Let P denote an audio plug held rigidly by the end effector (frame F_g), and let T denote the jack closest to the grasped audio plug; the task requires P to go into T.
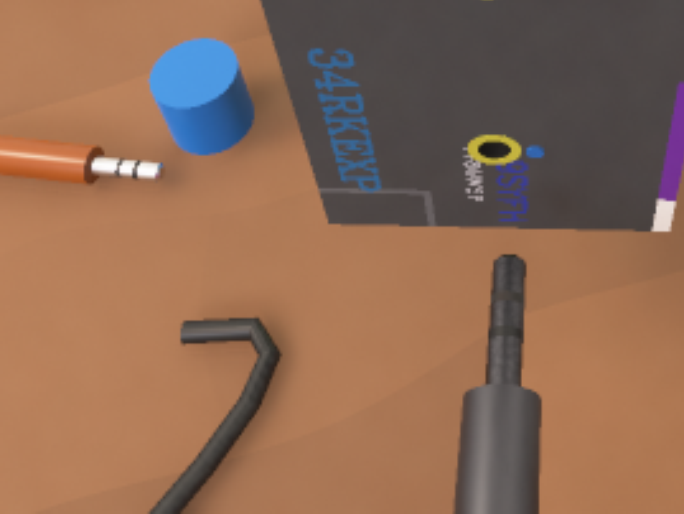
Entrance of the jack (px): (494,149)
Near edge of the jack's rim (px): (494,140)
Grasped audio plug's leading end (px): (509,259)
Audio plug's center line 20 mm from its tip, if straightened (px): (499,470)
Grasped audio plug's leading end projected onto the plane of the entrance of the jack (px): (515,150)
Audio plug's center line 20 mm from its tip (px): (498,469)
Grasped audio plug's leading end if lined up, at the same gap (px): (486,258)
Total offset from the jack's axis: 2 mm
